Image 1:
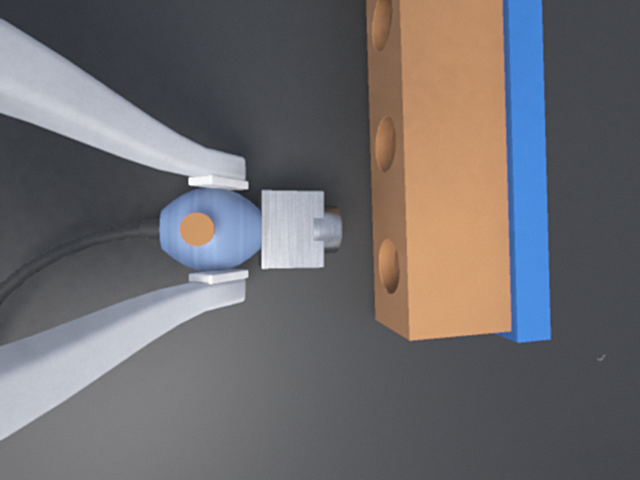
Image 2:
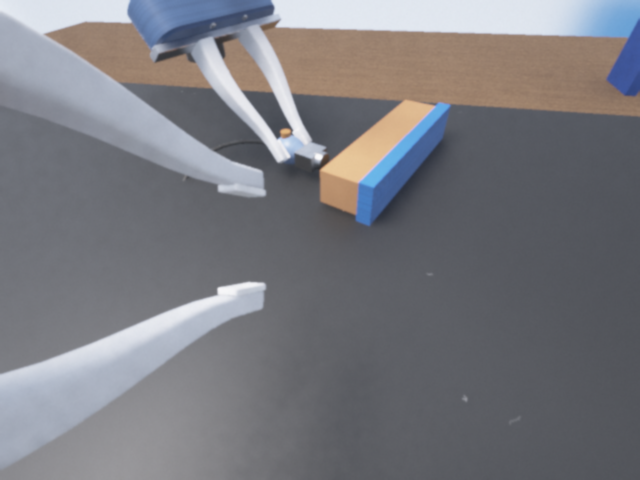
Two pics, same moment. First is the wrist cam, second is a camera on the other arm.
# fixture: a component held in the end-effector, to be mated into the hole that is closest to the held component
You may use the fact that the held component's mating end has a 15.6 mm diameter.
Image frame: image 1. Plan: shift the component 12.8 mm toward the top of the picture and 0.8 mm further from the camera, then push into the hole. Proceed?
No. That move goes the wrong way. Shift the component 12.8 mm toward the bottom of the picture and 0.8 mm further from the camera. Then push it straight in.
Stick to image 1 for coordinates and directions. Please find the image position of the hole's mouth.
[388, 266]
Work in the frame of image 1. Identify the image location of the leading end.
[336, 229]
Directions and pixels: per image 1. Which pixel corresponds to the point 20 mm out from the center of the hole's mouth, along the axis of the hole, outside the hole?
[330, 269]
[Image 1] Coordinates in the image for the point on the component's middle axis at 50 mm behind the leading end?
[173, 229]
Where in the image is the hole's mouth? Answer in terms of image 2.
[334, 174]
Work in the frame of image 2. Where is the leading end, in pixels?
[324, 161]
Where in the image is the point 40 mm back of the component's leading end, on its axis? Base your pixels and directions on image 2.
[288, 149]
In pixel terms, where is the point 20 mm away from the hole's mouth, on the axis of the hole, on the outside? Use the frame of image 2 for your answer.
[314, 167]
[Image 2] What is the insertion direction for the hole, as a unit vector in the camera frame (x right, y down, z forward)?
[0.83, 0.37, -0.41]
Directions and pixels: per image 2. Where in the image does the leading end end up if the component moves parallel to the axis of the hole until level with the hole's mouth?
[342, 167]
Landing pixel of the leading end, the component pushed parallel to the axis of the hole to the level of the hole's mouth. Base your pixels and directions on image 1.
[387, 227]
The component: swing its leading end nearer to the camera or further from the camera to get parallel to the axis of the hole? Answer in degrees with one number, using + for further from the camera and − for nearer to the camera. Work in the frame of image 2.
1
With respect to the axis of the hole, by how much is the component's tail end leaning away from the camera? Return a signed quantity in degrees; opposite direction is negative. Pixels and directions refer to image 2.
1
